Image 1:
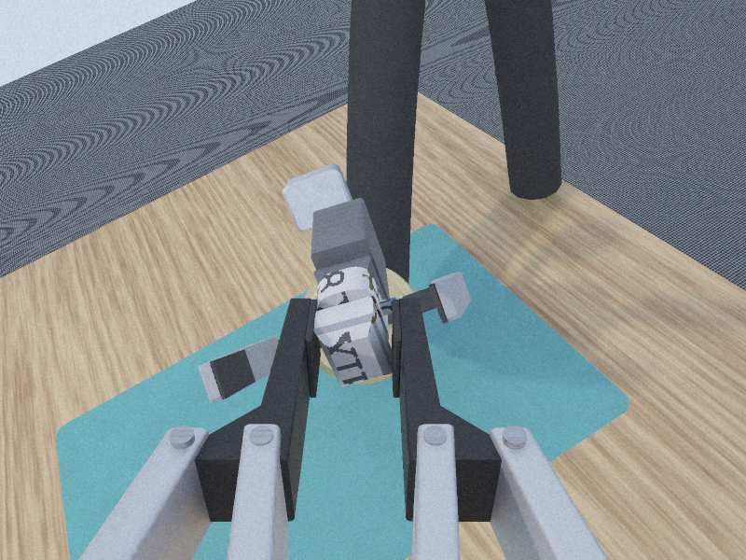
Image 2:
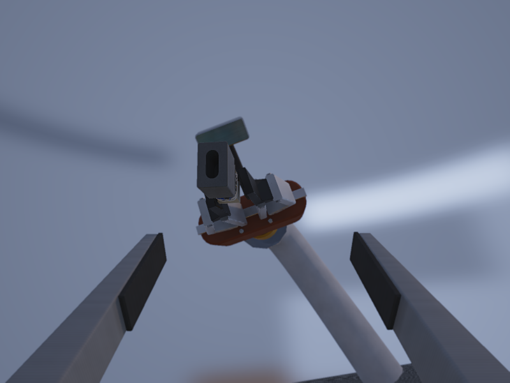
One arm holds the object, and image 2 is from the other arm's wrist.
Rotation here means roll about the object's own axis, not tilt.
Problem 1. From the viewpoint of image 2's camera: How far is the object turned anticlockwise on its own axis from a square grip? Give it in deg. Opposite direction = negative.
-17
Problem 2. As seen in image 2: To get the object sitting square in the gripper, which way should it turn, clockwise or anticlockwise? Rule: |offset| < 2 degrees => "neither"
Anticlockwise
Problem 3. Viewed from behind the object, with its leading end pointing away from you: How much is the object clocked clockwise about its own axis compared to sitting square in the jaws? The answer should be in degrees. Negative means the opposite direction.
-17
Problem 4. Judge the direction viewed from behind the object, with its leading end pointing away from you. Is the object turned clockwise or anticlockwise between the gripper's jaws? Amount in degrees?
17 degrees anticlockwise
